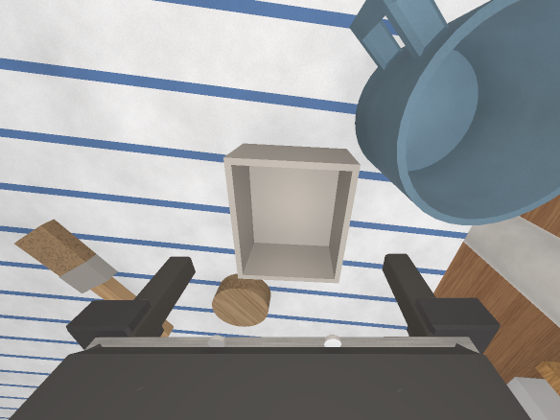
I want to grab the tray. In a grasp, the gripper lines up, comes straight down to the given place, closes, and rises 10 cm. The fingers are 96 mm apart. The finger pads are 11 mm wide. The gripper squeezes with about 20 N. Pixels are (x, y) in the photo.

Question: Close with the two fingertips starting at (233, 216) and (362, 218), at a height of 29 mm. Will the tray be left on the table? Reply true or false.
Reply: false
